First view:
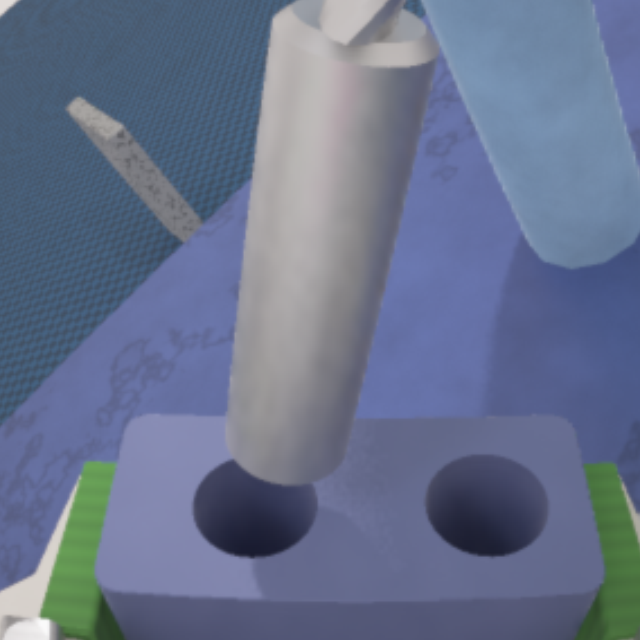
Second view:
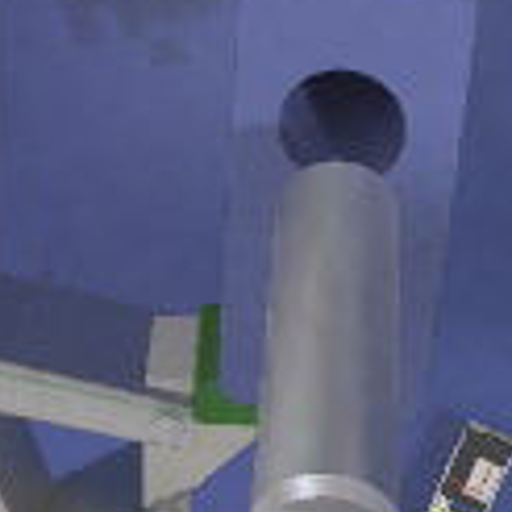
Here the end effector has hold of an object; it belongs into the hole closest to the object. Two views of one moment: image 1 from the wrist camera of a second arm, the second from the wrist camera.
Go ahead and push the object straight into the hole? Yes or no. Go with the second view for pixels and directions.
No. Tilt the object's tail end 6 degrees left and 9 degrees closer to the camera, pivoting on its leading end. Shift the object 1 mm left and 4 mm closer to the camera. Then push it straight in.
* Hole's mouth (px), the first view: [254, 504]
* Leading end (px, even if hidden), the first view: [285, 445]
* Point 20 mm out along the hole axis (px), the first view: [237, 381]
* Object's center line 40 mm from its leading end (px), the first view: [350, 69]
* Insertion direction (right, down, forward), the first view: [-0.01, 0.79, 0.61]
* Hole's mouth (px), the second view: [341, 128]
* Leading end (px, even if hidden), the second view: [337, 203]
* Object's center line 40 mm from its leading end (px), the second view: [325, 499]
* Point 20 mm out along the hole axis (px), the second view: [322, 218]
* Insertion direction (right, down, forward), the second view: [0.09, -0.55, 0.83]
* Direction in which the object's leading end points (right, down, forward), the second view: [0.02, -0.68, 0.73]
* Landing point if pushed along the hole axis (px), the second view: [346, 161]
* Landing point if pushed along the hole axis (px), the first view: [290, 499]

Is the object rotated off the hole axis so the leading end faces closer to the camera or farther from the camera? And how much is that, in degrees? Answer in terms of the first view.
Closer, 3 degrees

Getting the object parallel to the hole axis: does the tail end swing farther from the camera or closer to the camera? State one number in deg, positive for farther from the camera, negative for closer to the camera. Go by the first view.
-3
